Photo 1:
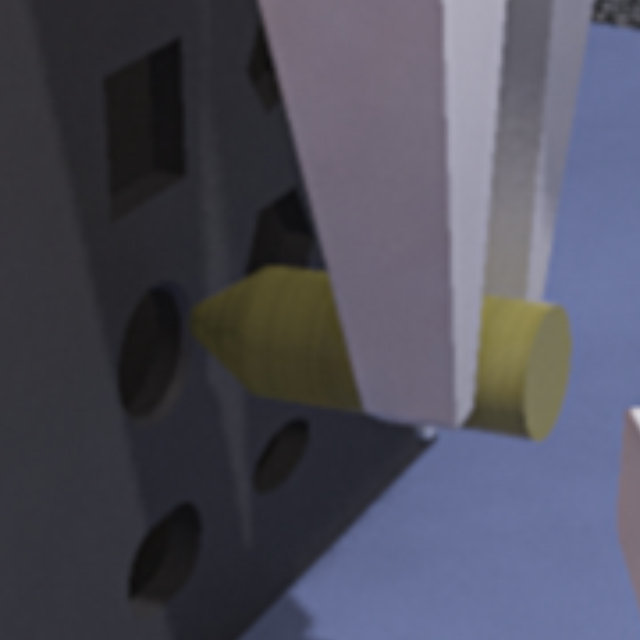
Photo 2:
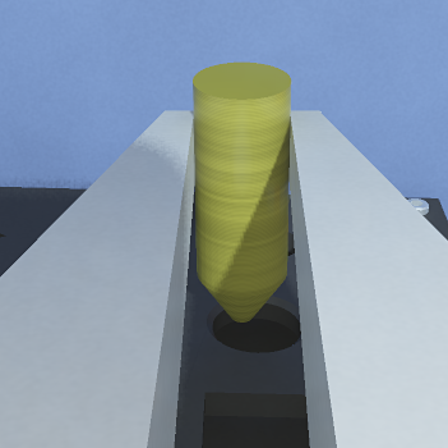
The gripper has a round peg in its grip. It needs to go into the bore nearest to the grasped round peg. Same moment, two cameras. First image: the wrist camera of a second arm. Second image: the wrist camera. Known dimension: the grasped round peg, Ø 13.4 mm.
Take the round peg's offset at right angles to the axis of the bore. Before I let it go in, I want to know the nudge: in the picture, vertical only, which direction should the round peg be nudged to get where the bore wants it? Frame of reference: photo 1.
Down
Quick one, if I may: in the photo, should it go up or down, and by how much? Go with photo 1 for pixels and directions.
Down, 4 mm
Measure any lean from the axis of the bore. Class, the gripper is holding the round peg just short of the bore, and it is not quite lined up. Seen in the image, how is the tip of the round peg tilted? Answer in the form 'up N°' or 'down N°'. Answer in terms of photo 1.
down 2°
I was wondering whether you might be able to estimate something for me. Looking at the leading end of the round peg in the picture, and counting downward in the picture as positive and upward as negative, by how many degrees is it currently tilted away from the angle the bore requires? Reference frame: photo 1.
+2°
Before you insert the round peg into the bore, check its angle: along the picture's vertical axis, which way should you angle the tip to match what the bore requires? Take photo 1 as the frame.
Up
